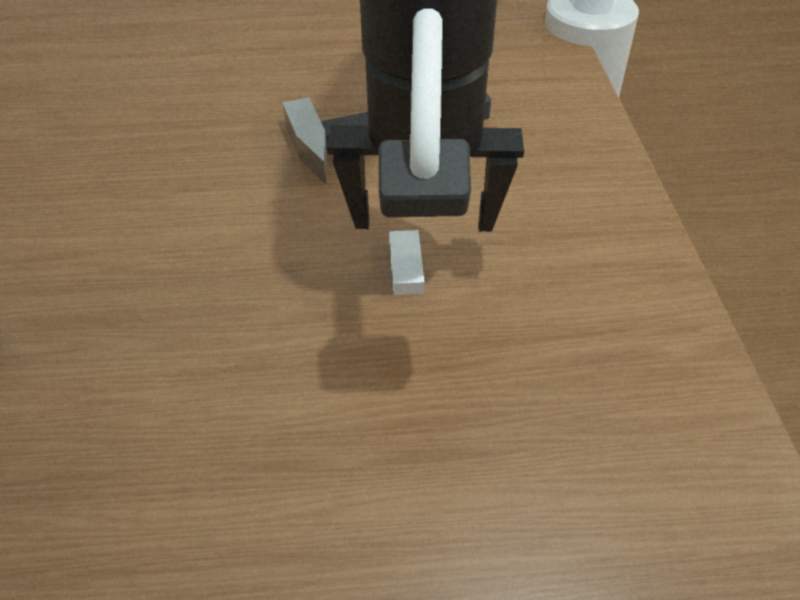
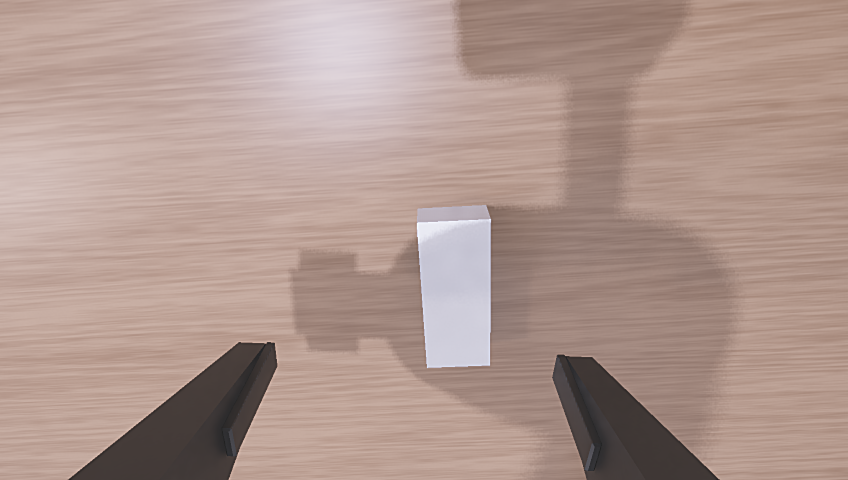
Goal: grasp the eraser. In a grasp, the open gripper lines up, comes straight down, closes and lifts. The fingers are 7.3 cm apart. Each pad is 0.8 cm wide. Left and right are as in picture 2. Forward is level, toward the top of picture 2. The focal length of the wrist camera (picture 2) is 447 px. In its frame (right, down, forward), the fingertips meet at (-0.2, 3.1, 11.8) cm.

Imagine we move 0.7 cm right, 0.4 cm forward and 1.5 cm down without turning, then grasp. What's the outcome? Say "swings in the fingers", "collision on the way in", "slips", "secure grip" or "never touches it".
never touches it

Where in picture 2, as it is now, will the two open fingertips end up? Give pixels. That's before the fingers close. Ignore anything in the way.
(314, 310) and (566, 321)

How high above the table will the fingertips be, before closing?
1.9 cm

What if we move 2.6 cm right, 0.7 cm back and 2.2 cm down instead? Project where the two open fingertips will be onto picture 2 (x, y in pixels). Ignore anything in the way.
(384, 326) and (616, 336)

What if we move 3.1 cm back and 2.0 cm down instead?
(308, 390) and (527, 399)
